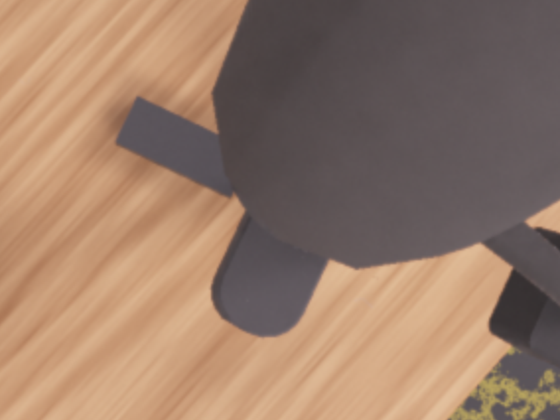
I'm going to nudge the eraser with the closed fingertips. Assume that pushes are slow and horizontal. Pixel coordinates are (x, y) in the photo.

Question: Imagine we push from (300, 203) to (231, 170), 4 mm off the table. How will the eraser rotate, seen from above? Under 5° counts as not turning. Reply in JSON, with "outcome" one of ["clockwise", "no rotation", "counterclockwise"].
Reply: {"outcome": "no rotation"}
